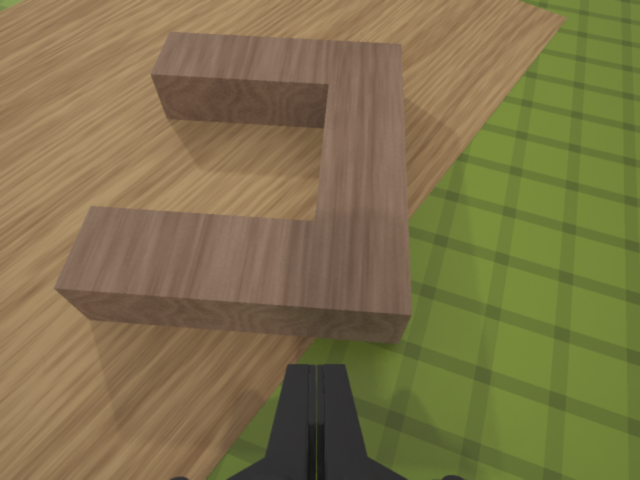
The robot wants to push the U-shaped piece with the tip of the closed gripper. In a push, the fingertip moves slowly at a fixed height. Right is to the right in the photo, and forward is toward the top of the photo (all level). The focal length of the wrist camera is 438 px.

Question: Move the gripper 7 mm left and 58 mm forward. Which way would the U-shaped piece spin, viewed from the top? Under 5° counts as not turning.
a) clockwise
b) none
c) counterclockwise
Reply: b

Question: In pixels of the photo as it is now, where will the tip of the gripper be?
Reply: [295, 211]

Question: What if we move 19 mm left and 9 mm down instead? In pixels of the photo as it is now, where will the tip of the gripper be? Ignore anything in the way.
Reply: [248, 400]

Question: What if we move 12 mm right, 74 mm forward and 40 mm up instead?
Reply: [360, 79]

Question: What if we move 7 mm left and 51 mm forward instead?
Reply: [295, 230]

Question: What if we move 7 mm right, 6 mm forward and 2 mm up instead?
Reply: [344, 367]

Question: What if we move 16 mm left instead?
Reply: [255, 392]

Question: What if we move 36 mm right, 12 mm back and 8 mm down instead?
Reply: [455, 447]

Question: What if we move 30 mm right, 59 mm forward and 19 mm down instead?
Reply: [397, 240]
